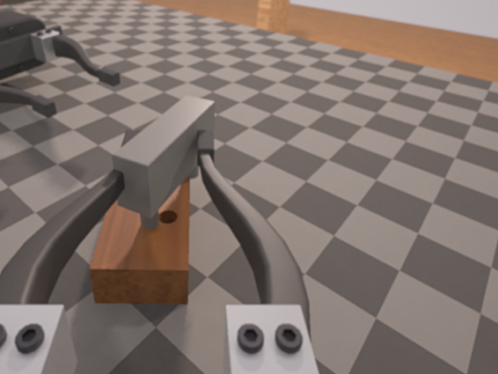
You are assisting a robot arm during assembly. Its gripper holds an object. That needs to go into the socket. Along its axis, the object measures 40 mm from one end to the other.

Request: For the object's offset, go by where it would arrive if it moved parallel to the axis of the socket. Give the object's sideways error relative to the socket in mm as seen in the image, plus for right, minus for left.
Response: +0.9 mm
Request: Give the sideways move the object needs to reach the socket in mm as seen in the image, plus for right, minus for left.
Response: -0.9 mm
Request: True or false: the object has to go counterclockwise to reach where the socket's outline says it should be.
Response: True.
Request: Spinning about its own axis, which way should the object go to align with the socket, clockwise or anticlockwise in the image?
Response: It should go anticlockwise.
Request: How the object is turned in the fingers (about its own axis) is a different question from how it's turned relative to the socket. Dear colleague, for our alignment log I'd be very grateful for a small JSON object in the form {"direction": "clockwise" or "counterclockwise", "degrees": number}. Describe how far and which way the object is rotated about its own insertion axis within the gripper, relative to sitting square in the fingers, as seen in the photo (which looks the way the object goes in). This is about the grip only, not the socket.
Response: {"direction": "clockwise", "degrees": 27}
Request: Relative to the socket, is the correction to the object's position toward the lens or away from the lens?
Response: Away from the lens
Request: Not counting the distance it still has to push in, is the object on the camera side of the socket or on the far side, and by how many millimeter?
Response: On the camera side, 7.0 mm.
